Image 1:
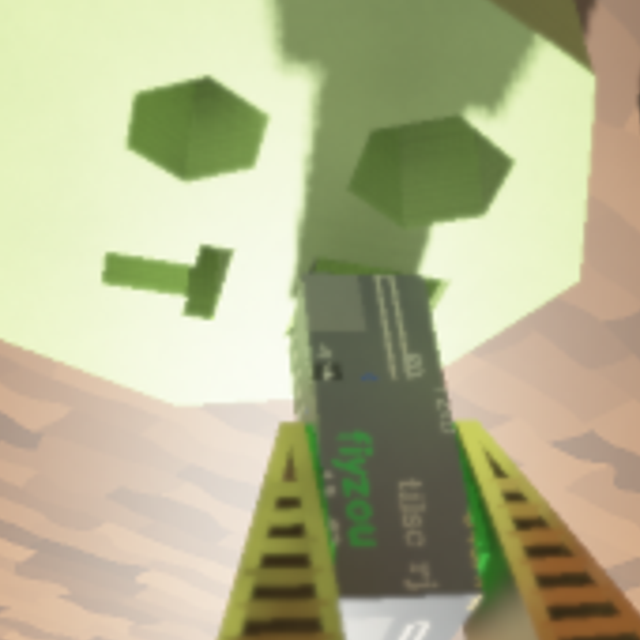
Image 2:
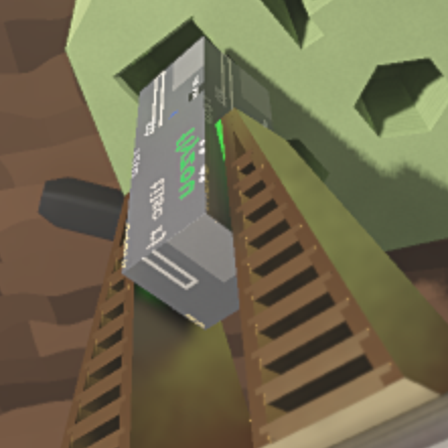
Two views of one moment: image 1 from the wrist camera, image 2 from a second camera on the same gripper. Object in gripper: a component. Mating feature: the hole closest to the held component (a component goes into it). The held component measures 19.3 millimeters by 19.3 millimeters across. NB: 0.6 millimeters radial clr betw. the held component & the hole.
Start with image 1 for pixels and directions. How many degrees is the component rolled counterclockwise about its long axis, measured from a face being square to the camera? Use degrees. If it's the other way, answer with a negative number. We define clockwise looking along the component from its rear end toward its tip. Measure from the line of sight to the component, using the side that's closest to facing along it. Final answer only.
-14
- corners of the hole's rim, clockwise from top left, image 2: [118, 77], [192, 21], [251, 87], [177, 139]
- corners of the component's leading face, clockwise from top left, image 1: [301, 273], [424, 274], [400, 348], [288, 348]
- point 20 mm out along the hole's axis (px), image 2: [187, 129]

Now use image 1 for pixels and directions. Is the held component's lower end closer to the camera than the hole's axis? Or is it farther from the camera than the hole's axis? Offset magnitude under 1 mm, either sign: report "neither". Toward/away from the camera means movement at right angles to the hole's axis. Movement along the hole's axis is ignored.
closer

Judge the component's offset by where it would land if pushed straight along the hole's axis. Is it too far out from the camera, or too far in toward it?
Too far in toward the camera, 4 mm.
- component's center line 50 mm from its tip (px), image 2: [205, 261]

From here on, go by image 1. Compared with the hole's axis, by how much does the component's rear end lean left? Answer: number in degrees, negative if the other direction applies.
-6
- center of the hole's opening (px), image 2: [184, 82]

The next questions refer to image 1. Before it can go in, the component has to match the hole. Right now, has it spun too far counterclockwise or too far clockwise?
counterclockwise
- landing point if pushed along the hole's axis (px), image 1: [353, 296]
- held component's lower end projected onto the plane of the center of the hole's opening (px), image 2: [202, 84]

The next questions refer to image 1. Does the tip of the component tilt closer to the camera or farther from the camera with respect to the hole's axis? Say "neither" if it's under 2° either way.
neither
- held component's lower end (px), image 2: [203, 91]
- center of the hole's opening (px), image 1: [364, 309]
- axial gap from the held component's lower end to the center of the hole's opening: 3 mm
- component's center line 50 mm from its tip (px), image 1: [393, 604]
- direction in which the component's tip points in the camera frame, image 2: [0.11, -0.60, 0.79]
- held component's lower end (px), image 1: [353, 312]
